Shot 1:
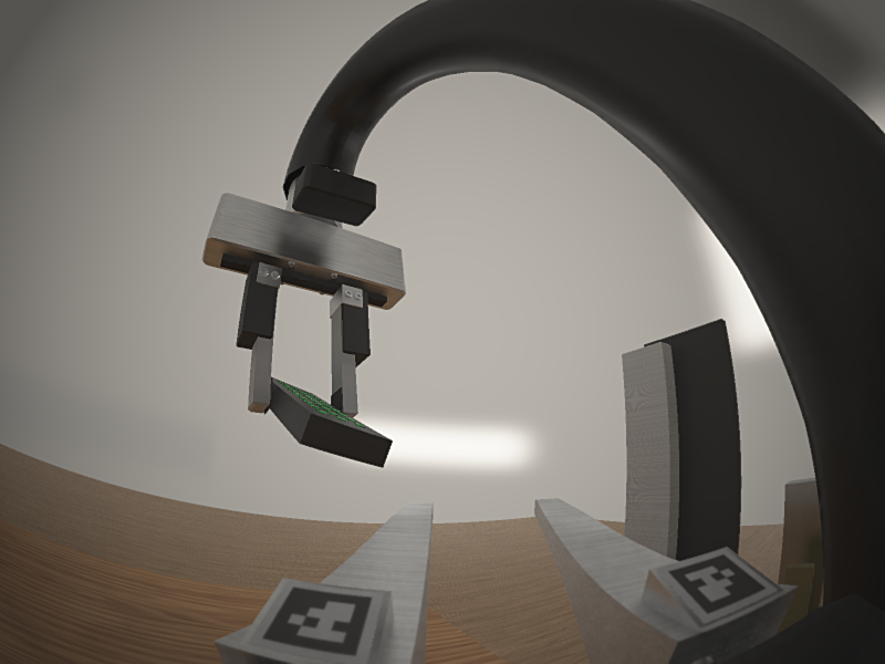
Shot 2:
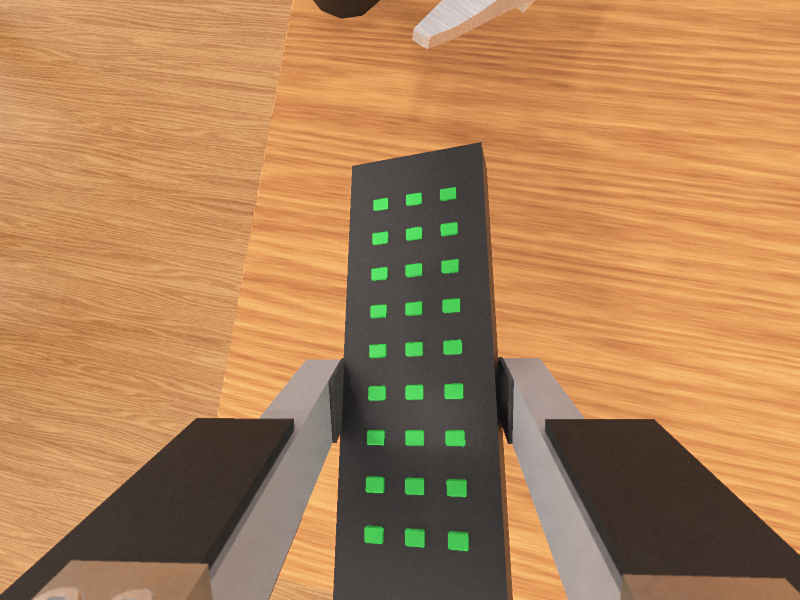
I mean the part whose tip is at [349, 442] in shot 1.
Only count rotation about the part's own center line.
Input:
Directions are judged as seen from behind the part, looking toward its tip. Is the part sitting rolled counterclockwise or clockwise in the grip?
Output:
counterclockwise
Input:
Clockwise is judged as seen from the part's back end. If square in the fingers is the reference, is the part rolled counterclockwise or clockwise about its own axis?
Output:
counterclockwise
